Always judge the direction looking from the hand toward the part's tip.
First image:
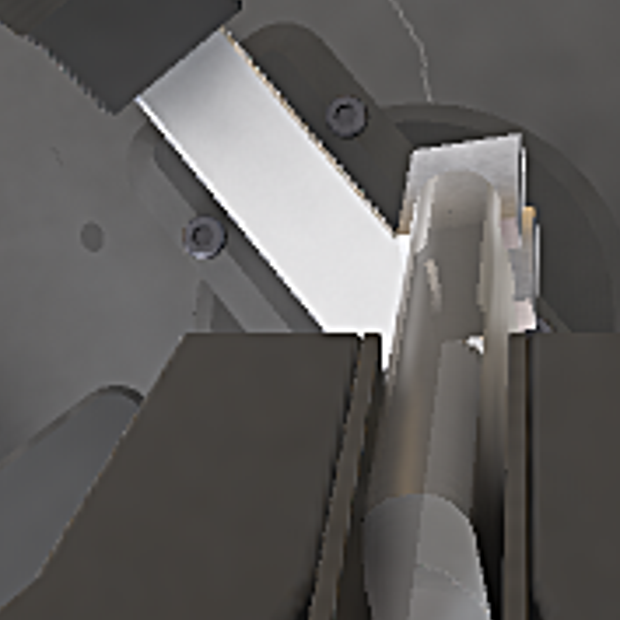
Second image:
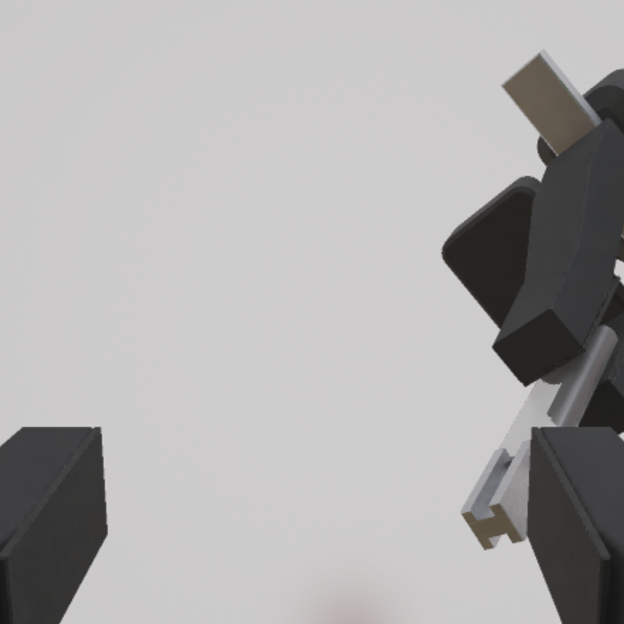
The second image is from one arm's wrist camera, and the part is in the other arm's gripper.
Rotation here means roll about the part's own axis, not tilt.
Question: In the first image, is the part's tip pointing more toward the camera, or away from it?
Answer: away
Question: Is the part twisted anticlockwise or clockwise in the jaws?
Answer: anticlockwise
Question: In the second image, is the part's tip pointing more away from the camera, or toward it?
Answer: toward
